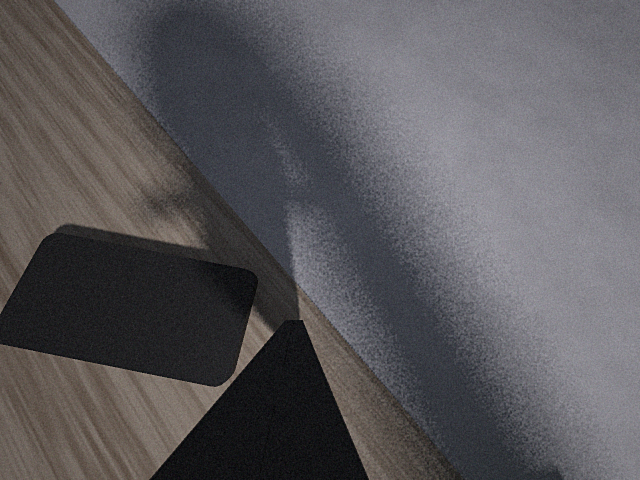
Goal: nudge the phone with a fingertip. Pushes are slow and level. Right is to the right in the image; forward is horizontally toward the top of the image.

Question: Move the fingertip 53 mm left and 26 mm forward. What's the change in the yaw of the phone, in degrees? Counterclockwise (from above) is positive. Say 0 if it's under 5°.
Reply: 9
